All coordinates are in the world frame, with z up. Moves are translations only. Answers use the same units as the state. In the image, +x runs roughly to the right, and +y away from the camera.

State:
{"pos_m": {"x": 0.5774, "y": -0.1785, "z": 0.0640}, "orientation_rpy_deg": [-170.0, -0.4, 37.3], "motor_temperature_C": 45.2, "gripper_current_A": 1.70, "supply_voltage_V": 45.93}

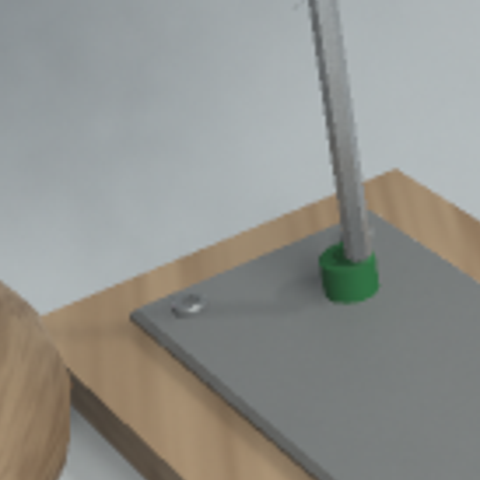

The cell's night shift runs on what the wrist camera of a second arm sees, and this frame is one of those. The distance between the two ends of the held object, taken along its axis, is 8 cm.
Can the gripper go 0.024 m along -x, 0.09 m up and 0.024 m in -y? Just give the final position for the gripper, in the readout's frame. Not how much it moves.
{"x": 0.5534, "y": -0.2025, "z": 0.1540}
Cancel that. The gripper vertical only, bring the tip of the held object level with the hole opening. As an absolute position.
{"x": 0.5774, "y": -0.1785, "z": 0.0624}
